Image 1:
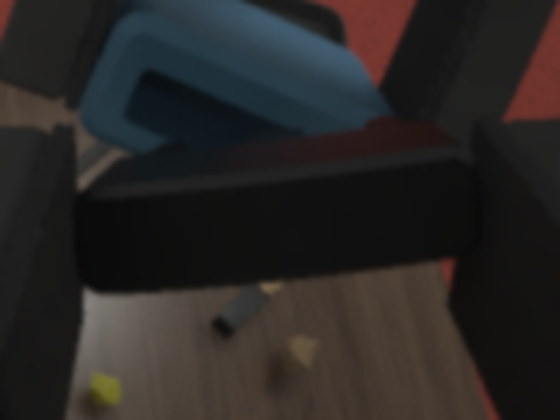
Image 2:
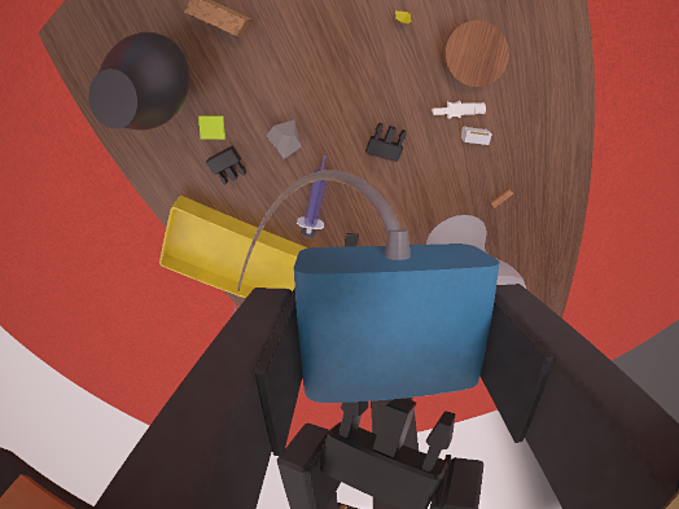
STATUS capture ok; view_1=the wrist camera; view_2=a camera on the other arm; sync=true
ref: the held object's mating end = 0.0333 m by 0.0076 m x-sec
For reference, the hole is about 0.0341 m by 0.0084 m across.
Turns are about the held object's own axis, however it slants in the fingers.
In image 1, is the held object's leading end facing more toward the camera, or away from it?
Away
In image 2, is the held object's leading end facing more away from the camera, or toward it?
Toward
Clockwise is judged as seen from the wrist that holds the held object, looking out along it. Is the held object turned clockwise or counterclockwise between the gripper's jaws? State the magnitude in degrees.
Counterclockwise, 7°
